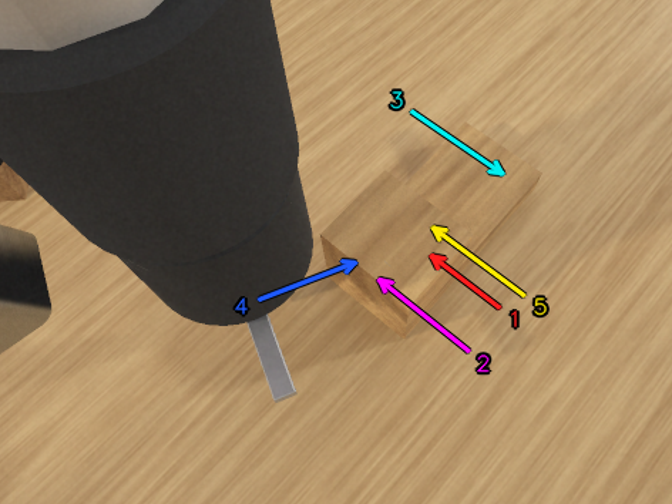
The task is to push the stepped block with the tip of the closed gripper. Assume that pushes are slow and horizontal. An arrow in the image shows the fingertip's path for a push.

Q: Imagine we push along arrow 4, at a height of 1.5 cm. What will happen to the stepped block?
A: It slides along with almost no turn.
